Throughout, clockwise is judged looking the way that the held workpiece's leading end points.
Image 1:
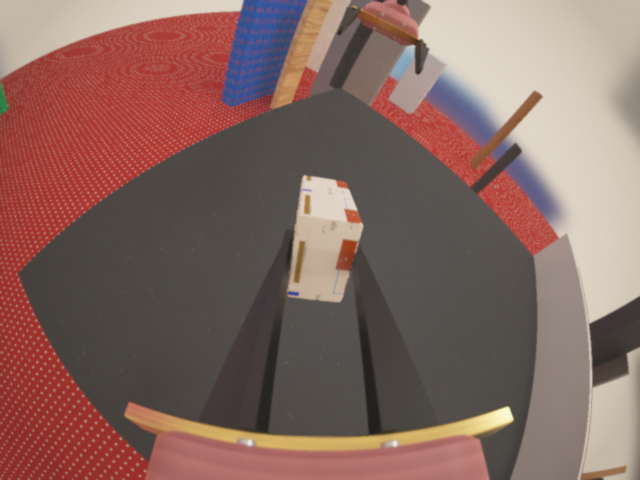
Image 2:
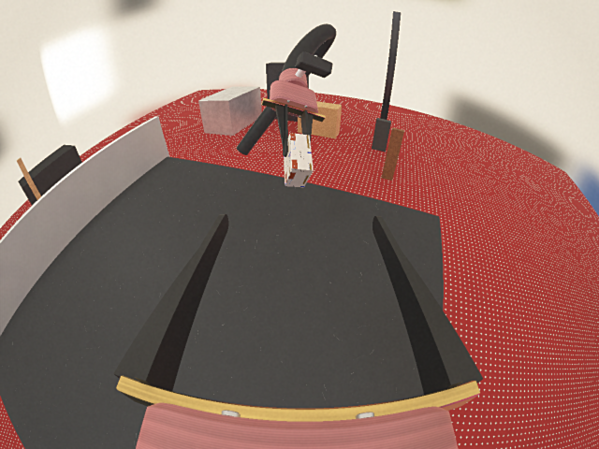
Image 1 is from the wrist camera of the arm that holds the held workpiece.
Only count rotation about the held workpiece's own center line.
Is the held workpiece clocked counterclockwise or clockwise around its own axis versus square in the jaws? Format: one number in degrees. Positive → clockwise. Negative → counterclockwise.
9
